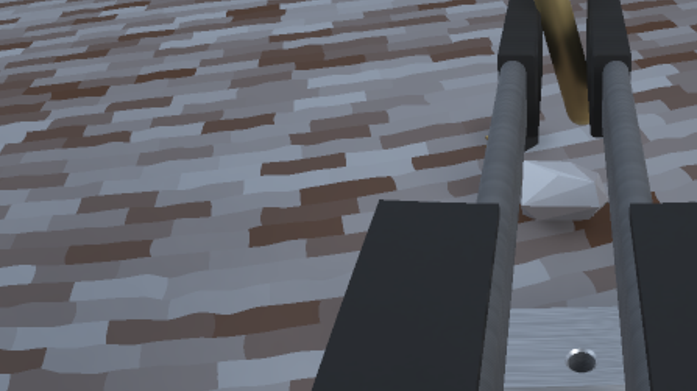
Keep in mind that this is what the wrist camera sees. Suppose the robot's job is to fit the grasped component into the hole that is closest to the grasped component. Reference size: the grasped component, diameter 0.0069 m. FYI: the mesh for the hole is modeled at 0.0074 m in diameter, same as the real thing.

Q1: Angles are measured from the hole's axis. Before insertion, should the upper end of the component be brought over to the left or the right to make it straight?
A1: right
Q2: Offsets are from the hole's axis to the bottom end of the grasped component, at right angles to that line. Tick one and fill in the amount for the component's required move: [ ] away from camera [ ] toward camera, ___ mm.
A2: Toward camera, 5.3 mm
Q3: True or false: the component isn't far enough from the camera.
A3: False
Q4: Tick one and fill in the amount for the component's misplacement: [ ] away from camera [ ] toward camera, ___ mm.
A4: Away from camera, 5.3 mm
